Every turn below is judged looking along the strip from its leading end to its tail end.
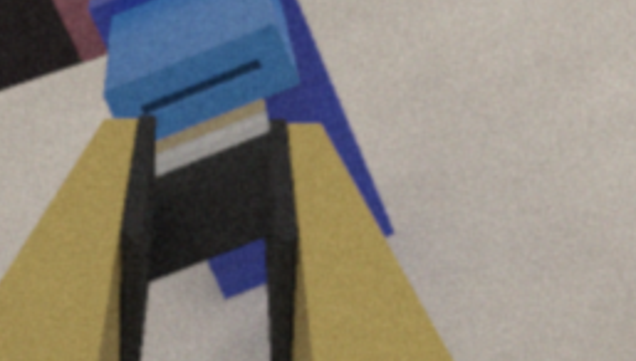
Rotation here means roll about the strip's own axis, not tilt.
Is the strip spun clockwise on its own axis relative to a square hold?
Yes
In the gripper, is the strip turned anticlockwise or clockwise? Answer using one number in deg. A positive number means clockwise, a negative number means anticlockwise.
24
